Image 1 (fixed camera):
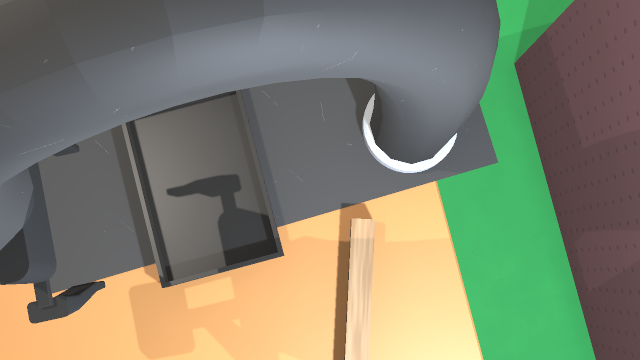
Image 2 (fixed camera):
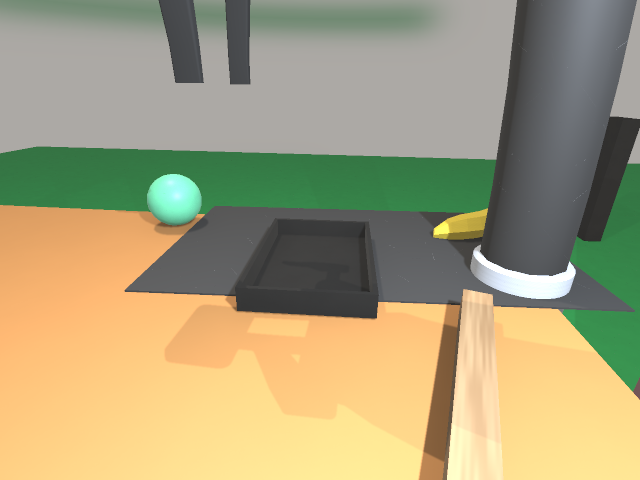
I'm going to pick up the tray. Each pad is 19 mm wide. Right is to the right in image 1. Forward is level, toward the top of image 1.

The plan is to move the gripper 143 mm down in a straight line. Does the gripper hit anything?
No
